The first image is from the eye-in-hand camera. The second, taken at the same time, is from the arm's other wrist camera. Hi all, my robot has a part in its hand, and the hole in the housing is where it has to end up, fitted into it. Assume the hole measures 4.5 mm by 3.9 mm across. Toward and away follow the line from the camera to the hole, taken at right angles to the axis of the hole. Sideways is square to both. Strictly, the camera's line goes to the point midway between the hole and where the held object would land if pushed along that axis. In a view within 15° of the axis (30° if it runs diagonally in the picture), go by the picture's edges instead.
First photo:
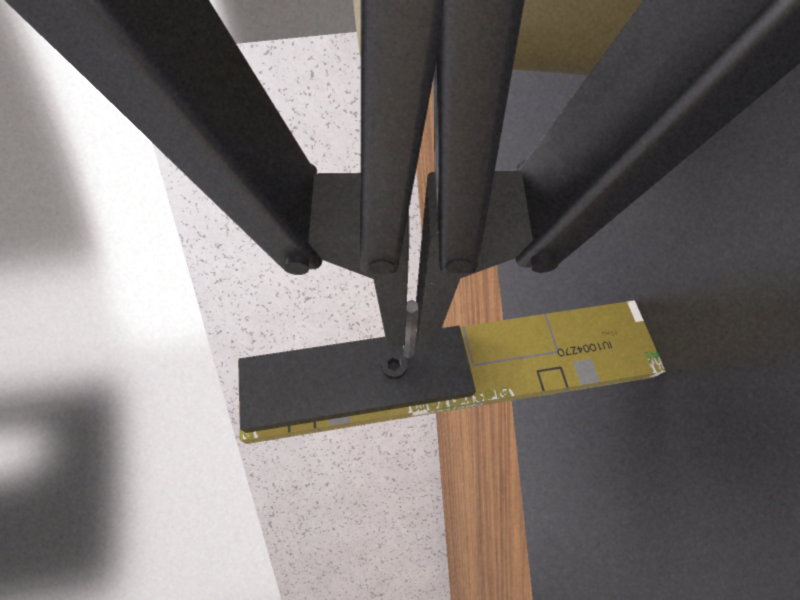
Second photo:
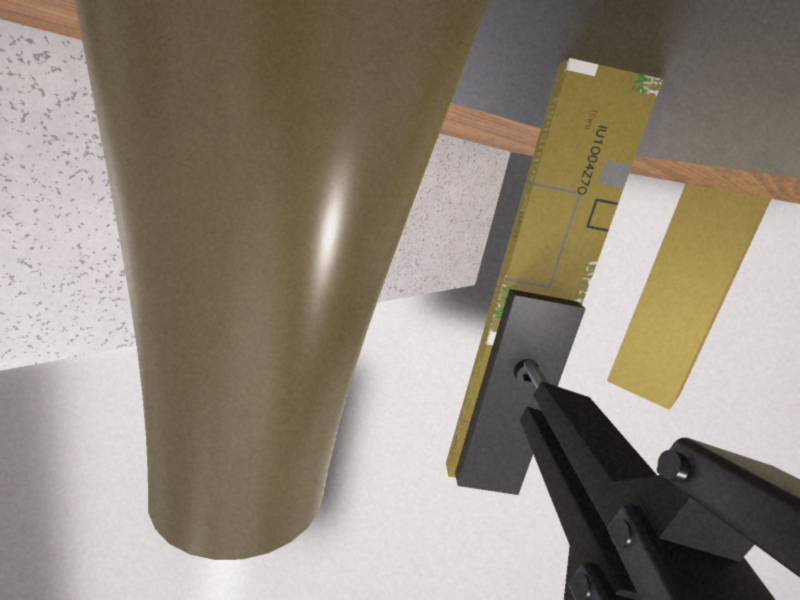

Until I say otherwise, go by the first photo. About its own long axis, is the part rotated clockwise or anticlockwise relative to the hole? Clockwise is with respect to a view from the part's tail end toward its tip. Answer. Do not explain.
clockwise
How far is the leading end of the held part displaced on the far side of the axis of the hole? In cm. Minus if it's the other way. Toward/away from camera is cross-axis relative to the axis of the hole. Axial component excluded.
+0.4
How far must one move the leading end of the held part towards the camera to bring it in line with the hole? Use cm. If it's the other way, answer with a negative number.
+0.4
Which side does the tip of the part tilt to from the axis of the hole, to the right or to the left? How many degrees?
right, 1 deg
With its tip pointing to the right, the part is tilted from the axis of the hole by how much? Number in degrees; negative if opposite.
+1
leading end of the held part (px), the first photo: (408, 353)
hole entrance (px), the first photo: (394, 363)
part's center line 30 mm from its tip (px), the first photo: (411, 319)
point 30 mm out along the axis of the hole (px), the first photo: (396, 331)
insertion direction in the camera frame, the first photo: [-0.01, 0.43, 0.90]
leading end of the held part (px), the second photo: (528, 363)
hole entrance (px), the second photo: (529, 376)
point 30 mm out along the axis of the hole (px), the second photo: (562, 428)
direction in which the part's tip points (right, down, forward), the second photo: [0.00, -0.36, 0.93]
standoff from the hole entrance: 0.2 cm
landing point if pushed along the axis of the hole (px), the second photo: (527, 361)
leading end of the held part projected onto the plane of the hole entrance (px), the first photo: (408, 354)
